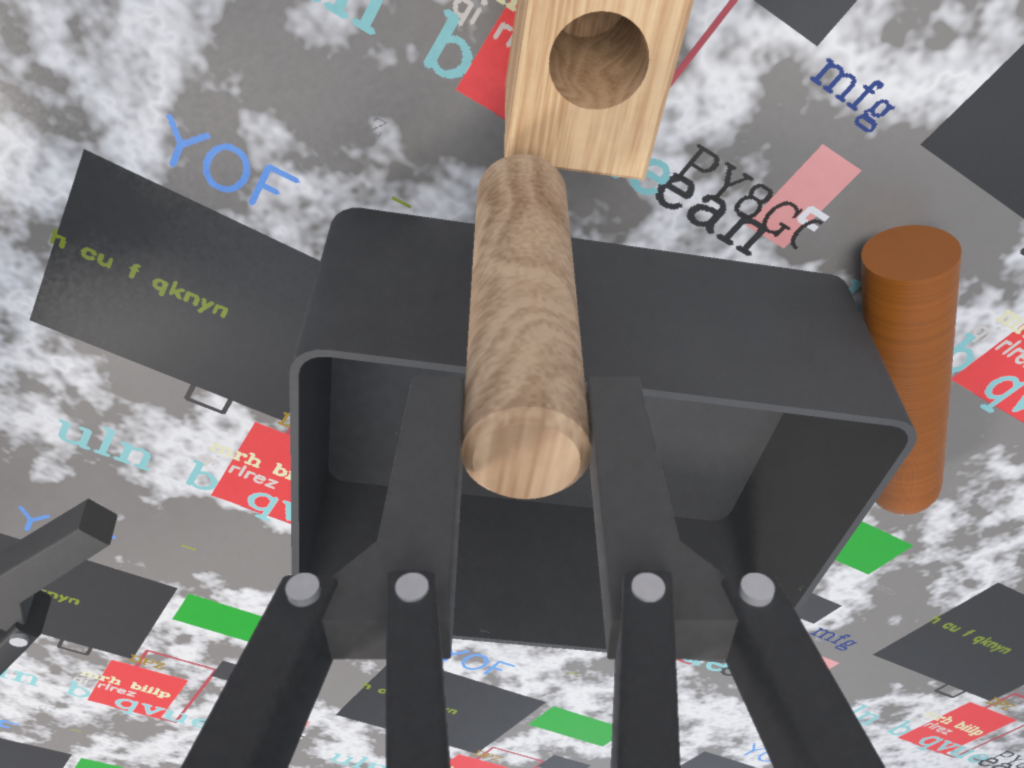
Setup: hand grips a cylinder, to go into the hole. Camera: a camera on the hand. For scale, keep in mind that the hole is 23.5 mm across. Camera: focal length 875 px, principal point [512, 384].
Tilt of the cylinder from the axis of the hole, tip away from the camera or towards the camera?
away
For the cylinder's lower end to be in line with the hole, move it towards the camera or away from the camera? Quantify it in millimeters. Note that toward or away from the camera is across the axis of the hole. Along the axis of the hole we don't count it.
29 mm towards
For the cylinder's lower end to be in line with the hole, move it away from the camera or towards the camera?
towards
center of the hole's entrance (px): [598, 62]
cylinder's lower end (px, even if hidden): [521, 191]
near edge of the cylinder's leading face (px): [517, 158]
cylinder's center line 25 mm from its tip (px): [522, 244]
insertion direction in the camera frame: [0.00, -0.68, 0.73]
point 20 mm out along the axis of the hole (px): [605, 100]
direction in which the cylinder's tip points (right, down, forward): [0.00, -0.66, 0.75]
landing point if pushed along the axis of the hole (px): [521, 179]
